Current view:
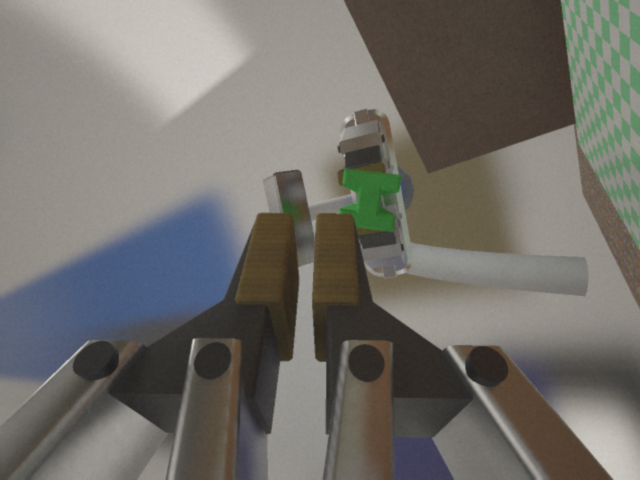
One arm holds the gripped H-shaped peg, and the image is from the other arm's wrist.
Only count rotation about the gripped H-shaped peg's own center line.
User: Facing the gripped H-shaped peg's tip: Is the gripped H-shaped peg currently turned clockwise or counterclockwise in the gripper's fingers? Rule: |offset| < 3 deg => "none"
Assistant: Clockwise
